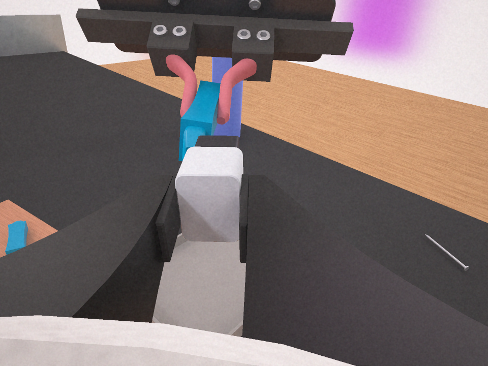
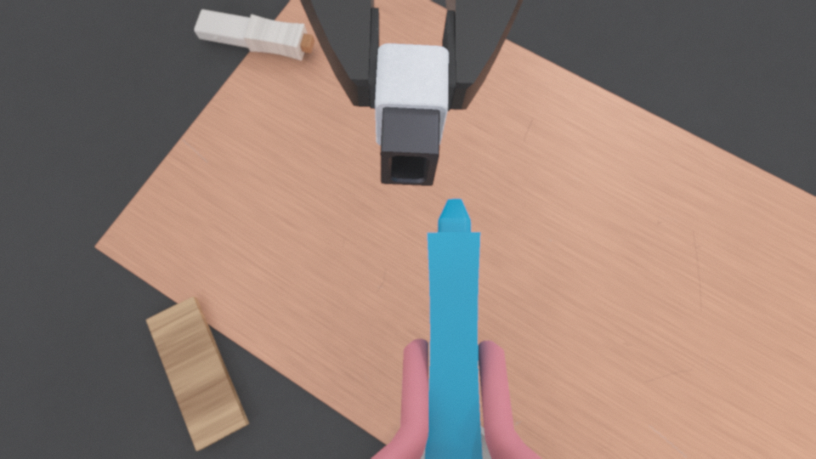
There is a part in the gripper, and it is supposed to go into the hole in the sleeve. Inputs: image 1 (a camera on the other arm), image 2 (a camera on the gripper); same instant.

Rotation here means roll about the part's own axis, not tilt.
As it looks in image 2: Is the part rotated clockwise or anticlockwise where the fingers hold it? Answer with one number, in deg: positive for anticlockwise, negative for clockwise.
5.8

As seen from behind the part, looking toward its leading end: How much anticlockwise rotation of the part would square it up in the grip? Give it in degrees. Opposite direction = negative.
-5.8

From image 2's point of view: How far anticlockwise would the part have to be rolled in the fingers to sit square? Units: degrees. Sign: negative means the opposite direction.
-5.8

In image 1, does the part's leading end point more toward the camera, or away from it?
toward
